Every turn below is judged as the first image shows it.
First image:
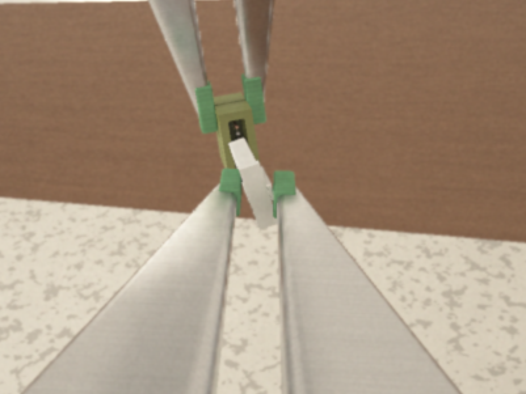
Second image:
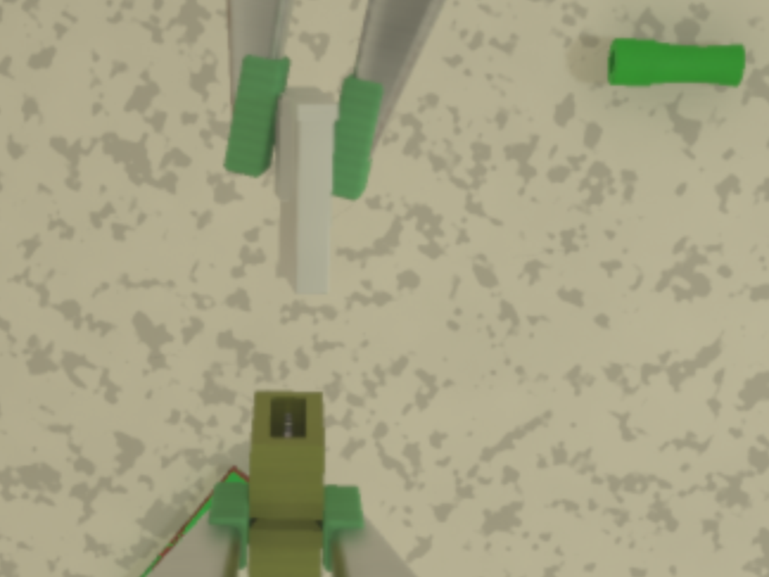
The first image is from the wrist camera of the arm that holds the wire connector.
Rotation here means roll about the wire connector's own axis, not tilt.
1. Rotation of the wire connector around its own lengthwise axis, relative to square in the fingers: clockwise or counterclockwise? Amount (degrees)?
Counterclockwise, 19°
